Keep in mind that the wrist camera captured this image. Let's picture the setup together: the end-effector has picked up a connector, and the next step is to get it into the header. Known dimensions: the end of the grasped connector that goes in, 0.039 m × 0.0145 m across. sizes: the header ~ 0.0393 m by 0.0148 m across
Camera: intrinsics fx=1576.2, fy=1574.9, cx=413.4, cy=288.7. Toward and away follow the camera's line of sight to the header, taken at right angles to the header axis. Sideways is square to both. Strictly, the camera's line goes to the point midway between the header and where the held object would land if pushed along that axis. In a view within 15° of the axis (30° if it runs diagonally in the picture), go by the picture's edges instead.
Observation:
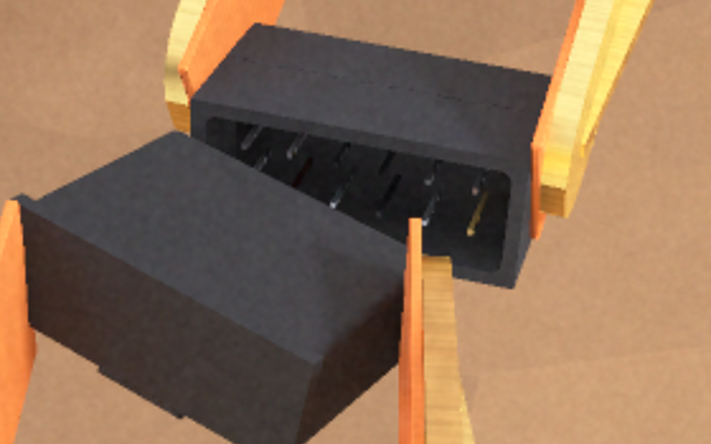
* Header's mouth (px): (353,195)
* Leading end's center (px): (290,240)
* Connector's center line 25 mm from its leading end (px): (166,322)
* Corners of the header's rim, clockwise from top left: (204,114), (512,173), (500,274), (205,215)
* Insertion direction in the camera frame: [0.25, -0.54, 0.81]
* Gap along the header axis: 8 mm
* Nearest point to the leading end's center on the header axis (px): (335,227)
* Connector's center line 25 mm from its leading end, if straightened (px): (219,356)
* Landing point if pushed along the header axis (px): (309,208)
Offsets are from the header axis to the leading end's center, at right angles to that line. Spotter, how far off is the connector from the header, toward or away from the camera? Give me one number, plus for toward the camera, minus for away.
-5 mm
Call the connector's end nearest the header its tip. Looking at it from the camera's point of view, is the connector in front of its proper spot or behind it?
behind
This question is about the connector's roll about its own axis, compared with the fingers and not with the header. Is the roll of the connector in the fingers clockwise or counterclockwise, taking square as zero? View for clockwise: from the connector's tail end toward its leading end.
Clockwise
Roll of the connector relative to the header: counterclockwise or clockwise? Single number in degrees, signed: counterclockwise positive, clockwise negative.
-8
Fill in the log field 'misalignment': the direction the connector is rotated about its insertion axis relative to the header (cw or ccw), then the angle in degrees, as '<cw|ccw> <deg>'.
cw 8
